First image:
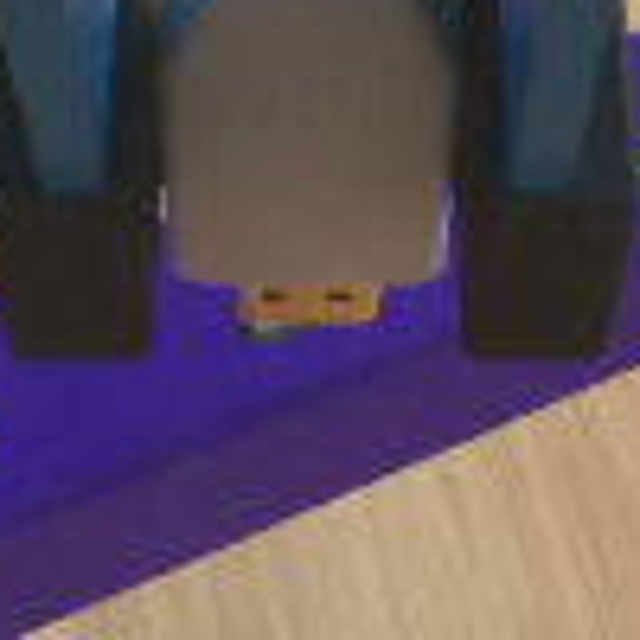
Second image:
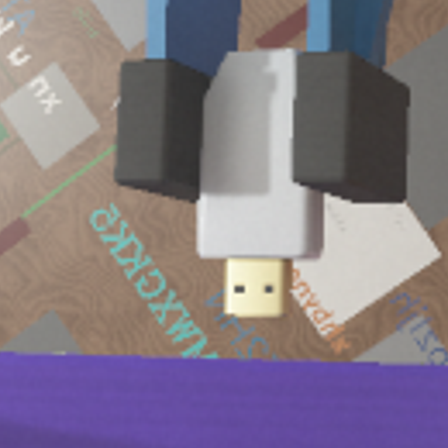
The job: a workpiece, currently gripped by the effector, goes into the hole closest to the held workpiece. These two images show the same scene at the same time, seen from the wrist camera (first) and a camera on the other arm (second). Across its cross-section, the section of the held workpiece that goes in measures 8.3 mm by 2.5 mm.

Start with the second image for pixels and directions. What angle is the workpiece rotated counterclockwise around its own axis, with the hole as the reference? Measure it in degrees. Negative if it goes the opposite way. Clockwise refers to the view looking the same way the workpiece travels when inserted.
-25

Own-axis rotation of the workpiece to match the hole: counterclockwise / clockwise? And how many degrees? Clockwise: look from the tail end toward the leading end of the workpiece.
Counterclockwise, 25°

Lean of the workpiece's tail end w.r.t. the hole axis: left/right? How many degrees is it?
0°

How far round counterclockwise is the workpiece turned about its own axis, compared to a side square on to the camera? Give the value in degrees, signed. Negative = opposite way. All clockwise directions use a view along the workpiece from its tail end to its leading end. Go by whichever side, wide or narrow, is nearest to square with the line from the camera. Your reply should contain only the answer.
-23

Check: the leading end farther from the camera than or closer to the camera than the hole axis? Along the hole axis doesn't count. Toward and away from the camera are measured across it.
Farther

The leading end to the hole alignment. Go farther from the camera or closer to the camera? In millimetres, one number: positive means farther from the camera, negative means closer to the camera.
-3
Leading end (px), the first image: [305, 306]
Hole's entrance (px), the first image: [306, 304]
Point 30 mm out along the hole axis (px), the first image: [309, 1]
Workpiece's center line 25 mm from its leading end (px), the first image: [308, 50]
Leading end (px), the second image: [257, 317]
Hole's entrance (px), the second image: [246, 359]
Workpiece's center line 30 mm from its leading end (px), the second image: [265, 66]
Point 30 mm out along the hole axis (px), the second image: [254, 103]
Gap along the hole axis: 5 mm
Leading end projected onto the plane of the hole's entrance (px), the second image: [256, 359]
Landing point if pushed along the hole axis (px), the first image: [305, 347]

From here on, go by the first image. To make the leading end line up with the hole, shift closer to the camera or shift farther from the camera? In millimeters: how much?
Farther, 3 mm

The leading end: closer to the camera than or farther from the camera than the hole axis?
Closer
